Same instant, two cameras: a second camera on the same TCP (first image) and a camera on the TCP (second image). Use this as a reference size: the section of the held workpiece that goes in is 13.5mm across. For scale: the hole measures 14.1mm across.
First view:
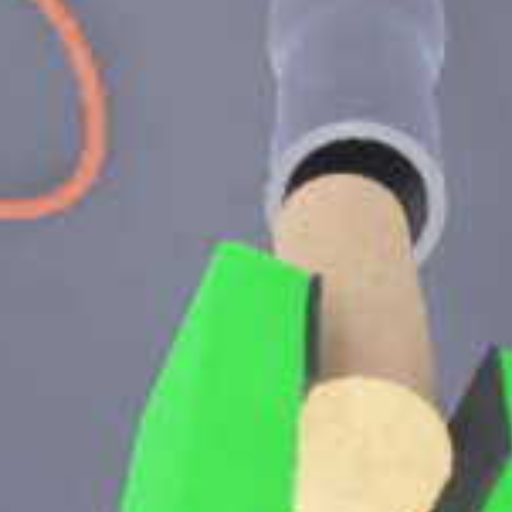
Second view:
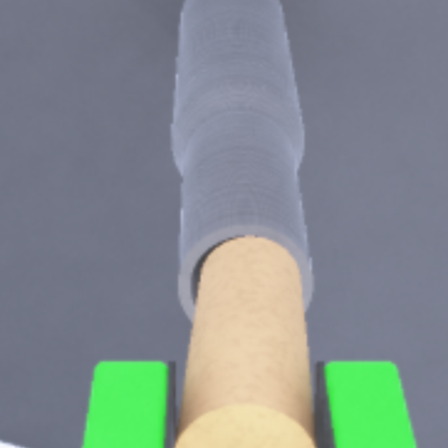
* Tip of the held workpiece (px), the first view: (341, 235)
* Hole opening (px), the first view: (355, 206)
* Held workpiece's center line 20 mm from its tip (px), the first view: (348, 337)
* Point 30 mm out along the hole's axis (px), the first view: (355, 356)
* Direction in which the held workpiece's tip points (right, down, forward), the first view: [-0.04, -0.41, 0.91]
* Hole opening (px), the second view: (245, 285)
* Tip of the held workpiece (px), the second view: (250, 282)
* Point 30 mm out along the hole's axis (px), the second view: (252, 416)
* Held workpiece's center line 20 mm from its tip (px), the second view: (248, 364)
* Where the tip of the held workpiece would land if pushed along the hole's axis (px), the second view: (249, 271)
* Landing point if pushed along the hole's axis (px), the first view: (342, 222)

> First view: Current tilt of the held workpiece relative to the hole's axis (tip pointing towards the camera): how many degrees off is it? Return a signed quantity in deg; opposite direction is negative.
+1

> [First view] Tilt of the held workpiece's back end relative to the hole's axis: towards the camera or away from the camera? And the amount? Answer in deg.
1° away

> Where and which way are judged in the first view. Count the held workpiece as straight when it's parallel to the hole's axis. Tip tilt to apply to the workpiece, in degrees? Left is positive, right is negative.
-2°

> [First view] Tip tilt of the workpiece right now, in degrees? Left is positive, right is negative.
+2°

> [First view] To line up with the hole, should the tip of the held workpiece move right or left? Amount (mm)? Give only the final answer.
1 mm right

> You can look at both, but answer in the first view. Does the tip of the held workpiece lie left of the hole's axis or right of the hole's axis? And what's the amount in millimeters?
1 mm left

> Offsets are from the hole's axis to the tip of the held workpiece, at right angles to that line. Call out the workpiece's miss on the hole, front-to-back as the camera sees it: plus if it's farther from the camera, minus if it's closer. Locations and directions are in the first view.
+2 mm

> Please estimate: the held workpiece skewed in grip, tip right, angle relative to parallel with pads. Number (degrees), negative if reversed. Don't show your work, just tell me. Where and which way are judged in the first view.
-2
